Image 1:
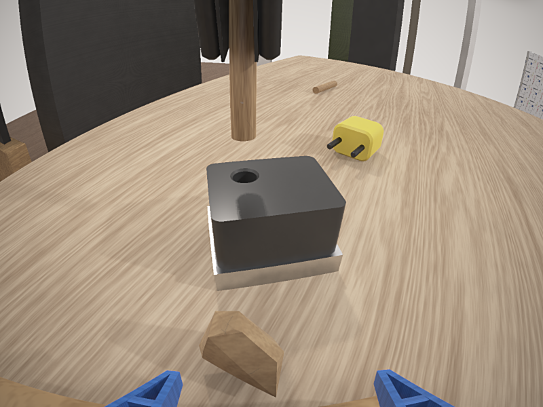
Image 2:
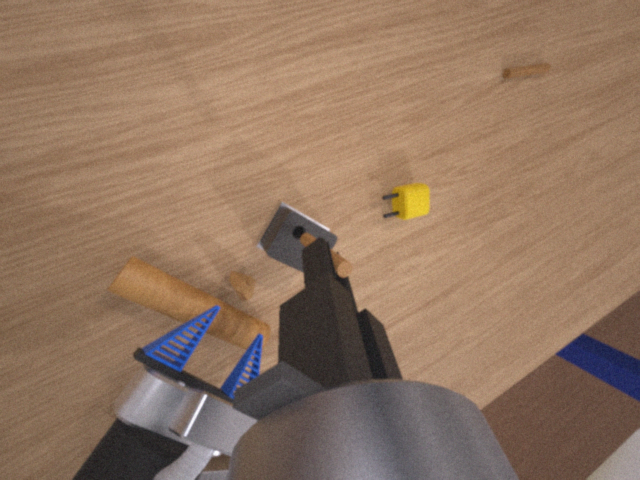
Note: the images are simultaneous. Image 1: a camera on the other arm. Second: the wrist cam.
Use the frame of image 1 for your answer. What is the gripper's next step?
Shift the held rod 0.6 mm to the far side. Then push it straight in.

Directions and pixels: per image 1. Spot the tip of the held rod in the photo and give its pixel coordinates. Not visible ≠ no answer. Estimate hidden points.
(243, 136)

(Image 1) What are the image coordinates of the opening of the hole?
(244, 175)

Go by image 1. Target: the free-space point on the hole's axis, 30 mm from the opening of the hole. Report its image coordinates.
(243, 107)

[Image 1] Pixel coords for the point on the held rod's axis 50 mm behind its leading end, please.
(243, 5)

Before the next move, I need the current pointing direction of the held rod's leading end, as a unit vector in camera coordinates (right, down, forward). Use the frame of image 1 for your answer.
[-0.03, 0.81, 0.59]

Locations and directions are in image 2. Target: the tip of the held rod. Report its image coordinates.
(306, 239)

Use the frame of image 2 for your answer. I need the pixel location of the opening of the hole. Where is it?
(299, 232)

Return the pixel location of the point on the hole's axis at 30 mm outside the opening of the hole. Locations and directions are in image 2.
(312, 243)

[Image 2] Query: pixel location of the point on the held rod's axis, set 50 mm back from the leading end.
(334, 261)

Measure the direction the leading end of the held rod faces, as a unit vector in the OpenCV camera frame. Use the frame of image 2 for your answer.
[-0.39, -0.27, 0.88]

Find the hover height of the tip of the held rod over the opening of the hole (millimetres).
18.3 mm

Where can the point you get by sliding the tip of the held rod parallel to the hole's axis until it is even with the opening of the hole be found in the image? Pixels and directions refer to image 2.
(298, 233)

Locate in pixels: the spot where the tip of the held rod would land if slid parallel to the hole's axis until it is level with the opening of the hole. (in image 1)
(244, 176)
